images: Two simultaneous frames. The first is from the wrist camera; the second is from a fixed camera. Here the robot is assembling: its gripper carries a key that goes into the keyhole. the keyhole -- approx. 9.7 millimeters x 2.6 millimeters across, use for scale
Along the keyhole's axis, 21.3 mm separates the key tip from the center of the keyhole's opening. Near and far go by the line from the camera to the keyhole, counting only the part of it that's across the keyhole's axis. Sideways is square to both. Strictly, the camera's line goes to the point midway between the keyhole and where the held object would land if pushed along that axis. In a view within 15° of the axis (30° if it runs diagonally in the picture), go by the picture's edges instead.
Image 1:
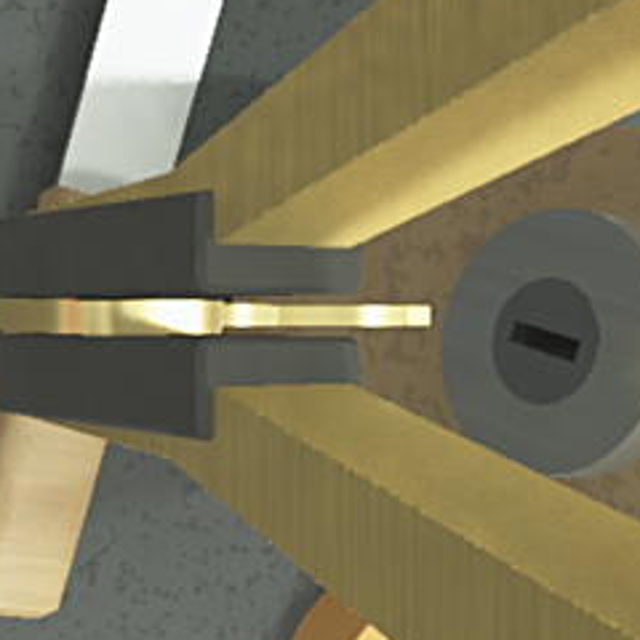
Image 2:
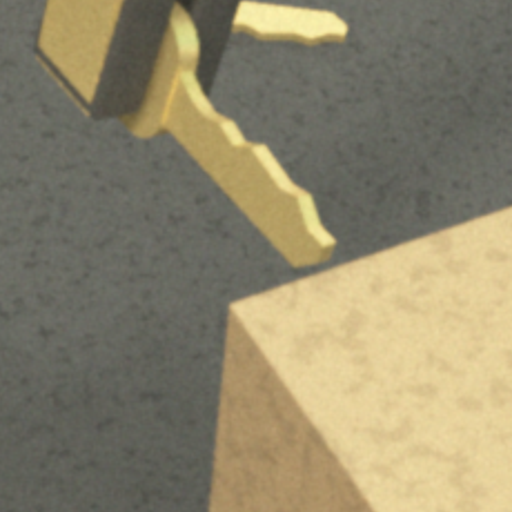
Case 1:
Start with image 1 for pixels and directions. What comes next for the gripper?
Tilt the key's back end 7° toward the top of the picture, pivoting on its tip. Twist it 12° clockwise, as seen from its back end. Move the key 1 mm toward the bottom of the picture and 1 mm to the far side. Then push it straight in.
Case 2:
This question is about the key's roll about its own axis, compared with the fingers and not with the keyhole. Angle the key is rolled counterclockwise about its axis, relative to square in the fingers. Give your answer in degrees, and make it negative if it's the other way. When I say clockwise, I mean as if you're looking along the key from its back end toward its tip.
-2
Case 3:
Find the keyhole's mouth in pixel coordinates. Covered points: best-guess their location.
(544, 340)
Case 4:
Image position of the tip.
(419, 314)
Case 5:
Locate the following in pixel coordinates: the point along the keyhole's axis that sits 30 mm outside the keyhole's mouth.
(348, 310)
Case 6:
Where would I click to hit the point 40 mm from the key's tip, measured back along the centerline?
(106, 314)
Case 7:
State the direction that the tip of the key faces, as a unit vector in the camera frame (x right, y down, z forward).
[0.89, 0.00, 0.45]
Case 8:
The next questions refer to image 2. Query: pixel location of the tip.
(326, 252)
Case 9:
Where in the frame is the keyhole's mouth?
(416, 391)
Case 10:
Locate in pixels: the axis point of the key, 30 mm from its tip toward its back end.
(182, 99)
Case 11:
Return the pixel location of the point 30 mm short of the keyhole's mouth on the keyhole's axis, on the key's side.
(281, 214)
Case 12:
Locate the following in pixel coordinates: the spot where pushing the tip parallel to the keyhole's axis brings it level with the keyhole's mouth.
(424, 380)
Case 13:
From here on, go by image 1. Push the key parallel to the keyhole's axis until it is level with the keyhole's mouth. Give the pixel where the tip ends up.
(554, 336)
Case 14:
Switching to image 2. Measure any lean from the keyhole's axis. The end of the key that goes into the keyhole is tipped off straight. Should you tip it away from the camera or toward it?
toward
